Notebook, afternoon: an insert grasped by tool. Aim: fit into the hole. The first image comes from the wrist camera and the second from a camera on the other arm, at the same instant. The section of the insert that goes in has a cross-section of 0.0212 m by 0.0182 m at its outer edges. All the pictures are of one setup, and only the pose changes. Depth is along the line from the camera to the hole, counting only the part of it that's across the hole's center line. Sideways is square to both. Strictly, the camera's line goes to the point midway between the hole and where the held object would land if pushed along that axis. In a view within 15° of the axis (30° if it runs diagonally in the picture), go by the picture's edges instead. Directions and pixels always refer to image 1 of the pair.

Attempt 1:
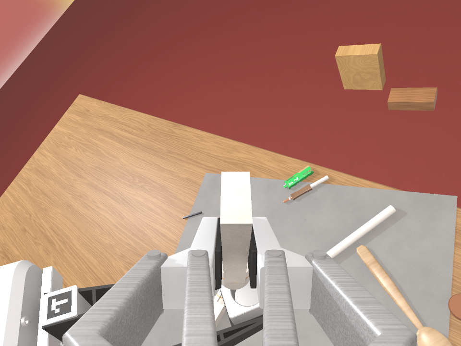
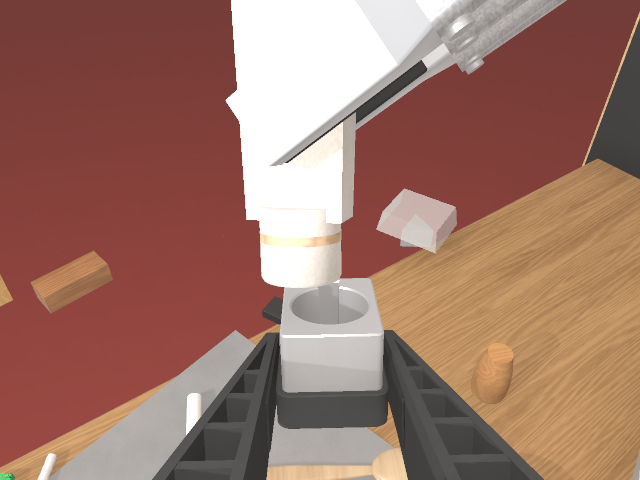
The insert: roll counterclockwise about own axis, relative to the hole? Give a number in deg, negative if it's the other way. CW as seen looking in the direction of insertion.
-18
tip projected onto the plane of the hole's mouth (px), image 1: [236, 279]
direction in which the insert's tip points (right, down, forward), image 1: [0.00, 0.67, 0.74]
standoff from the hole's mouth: 9.2 mm

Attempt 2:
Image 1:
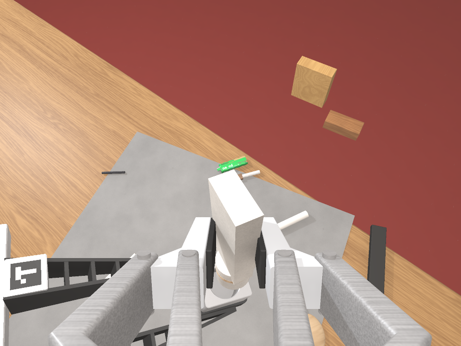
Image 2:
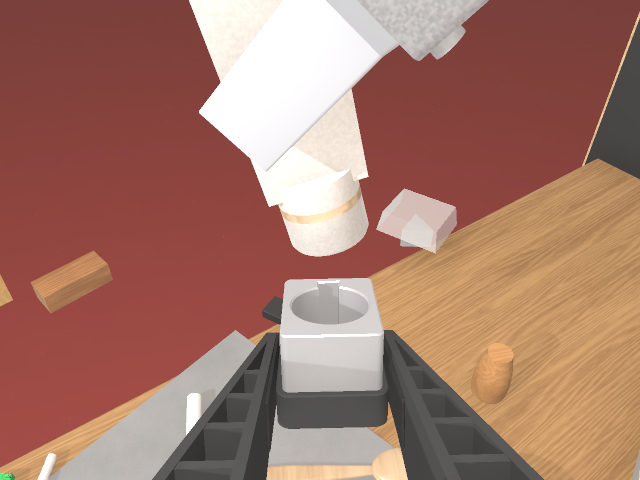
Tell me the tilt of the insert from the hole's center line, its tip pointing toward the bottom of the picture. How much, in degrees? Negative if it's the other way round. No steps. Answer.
10
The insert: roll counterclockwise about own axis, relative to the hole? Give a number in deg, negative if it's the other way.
7
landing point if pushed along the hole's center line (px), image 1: [224, 281]
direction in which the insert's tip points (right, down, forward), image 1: [0.00, 0.67, 0.74]
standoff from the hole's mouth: 18.2 mm

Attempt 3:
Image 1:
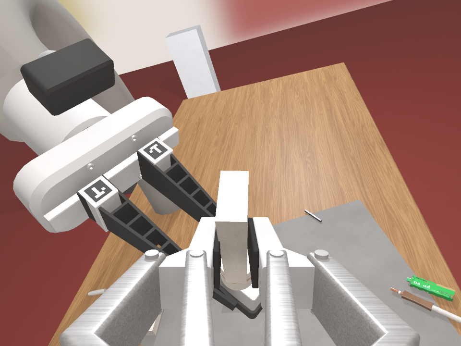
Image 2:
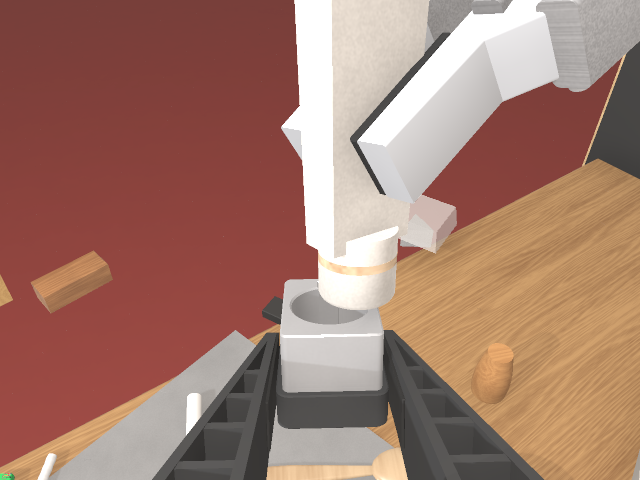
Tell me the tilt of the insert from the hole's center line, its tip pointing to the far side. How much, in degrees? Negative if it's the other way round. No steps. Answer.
-1
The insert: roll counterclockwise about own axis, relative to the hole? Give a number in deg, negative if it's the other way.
36
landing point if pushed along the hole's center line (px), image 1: [238, 277]
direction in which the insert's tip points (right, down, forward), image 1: [0.05, 0.68, 0.73]
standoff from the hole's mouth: 3.3 mm

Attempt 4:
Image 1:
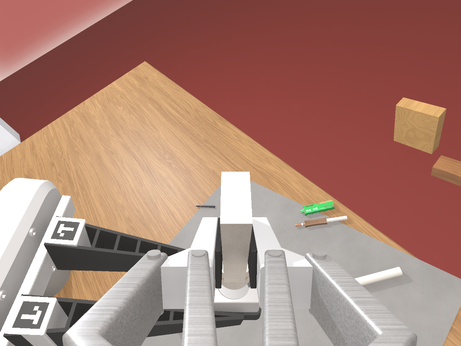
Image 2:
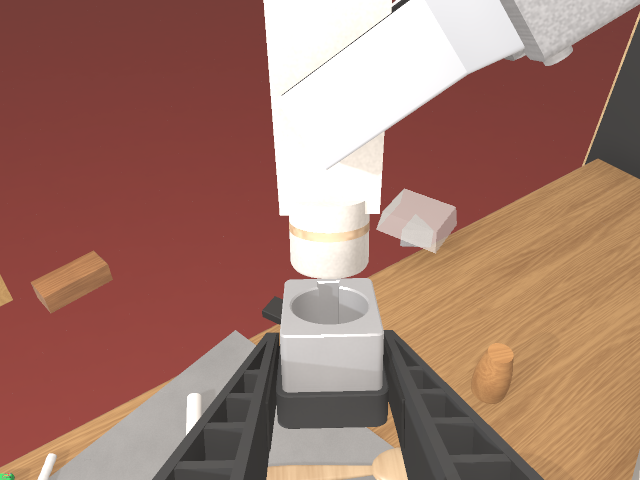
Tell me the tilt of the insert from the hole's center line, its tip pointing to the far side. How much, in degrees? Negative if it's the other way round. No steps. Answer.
0
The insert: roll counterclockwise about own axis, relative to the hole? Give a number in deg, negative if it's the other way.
0
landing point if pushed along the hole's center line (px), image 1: [233, 282]
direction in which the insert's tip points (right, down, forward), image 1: [0.00, 0.67, 0.74]
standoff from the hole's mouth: 10.8 mm

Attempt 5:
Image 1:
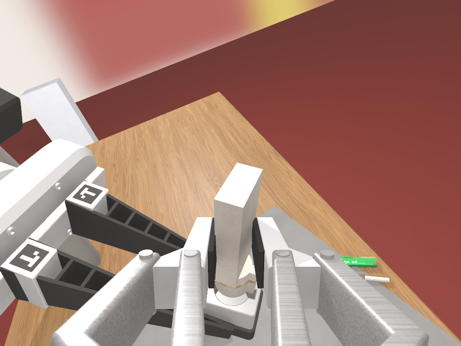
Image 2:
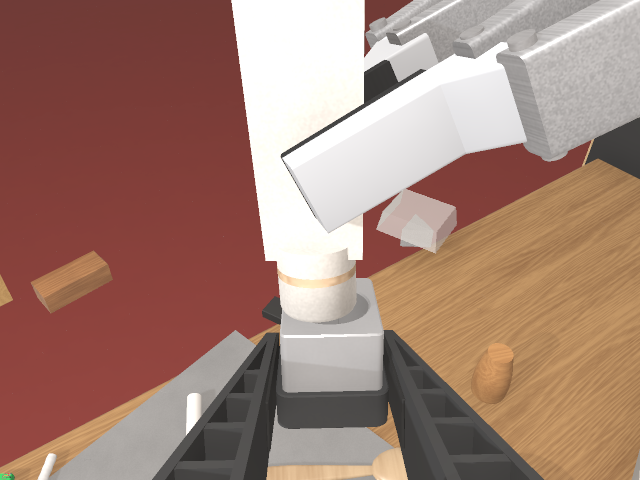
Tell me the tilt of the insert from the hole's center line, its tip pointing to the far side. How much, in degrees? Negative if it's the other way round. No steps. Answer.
-2
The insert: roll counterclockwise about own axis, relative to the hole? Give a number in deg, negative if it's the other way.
-5
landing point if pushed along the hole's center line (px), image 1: [232, 282]
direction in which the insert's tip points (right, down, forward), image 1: [-0.04, 0.79, 0.62]
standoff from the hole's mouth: 0.5 mm
